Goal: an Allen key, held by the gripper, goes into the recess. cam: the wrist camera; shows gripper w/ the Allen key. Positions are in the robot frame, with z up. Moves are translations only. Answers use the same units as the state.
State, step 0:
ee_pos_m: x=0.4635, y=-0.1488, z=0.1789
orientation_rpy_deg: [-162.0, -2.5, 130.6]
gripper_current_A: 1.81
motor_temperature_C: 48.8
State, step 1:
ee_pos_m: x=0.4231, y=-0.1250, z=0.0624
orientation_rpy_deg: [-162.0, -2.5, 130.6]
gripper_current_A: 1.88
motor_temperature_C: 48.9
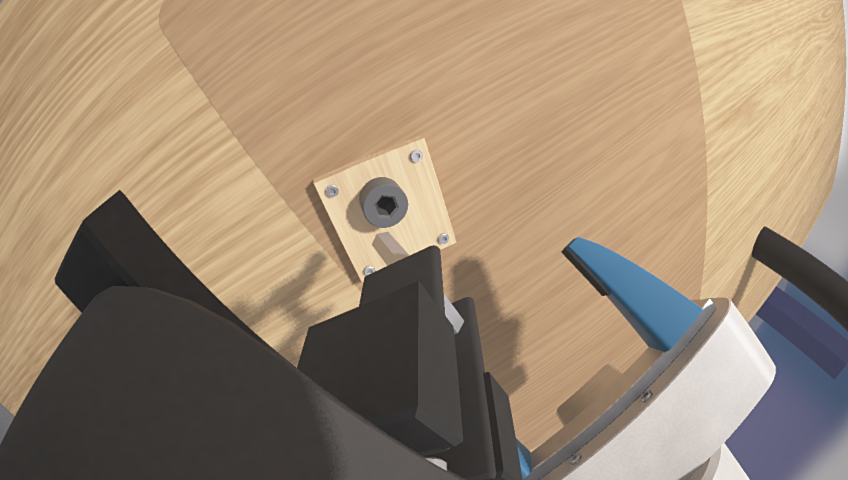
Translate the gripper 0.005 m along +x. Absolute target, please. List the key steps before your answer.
Now at x=0.4231, y=-0.1250, z=0.0624
Move by x=0.0050, y=0.0000, z=0.0000
x: 0.4231 + 0.0050 = 0.4281
y: -0.1250 + 0.0000 = -0.1250
z: 0.0624 + 0.0000 = 0.0624
Answer: x=0.4281, y=-0.1250, z=0.0624
